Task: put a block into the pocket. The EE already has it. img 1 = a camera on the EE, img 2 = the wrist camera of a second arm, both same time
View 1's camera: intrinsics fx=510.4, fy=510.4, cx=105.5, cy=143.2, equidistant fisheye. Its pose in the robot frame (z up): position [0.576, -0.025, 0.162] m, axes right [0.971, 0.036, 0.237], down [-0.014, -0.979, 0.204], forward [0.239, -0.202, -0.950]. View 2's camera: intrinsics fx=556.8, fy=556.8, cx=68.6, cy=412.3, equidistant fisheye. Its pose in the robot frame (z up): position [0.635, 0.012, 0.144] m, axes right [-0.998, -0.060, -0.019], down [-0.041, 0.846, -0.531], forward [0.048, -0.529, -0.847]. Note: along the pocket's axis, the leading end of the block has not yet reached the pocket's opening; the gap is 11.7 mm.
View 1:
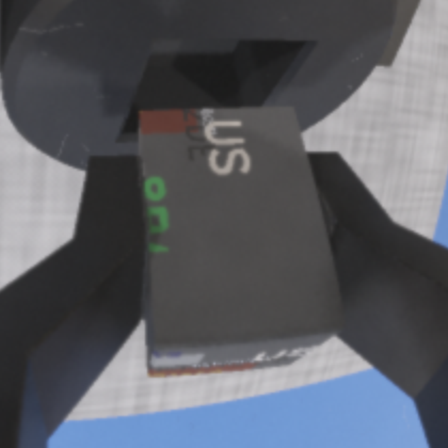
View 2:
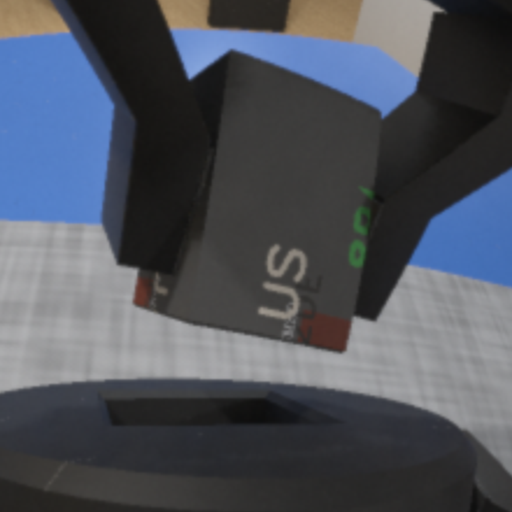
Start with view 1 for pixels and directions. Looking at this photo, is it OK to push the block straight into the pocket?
No. Swing the block's back end 6° right and 8° away from the camera, pivoting on its leading end. Twist it 11° clockwise, as seen from its back end. Move the block 3.8 mm right and 1.6 mm away from the camera. Then slide it straight in.
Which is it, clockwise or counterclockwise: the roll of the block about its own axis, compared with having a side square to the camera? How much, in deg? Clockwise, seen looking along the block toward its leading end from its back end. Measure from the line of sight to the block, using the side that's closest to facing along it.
clockwise, 13°
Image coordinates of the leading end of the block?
x=208, y=150
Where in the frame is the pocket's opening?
x=212, y=94
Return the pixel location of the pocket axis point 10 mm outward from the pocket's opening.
x=227, y=140
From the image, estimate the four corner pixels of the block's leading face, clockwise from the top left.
x=142, y=110, x=289, y=106, x=258, y=181, x=139, y=187
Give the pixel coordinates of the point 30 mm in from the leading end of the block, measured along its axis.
x=231, y=316
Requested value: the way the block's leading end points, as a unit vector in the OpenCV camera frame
[-0.02, -0.82, 0.57]
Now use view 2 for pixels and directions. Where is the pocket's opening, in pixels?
x=205, y=404
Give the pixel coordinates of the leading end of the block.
x=232, y=327
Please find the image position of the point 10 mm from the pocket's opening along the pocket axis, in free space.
x=206, y=338
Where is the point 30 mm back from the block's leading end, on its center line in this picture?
x=263, y=136
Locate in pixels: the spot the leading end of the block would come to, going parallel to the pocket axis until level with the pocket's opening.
x=230, y=403
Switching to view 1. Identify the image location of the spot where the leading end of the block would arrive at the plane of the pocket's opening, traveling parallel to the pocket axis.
x=191, y=96
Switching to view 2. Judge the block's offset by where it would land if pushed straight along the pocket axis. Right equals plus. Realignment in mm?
-3.8 mm
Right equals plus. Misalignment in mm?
3.8 mm
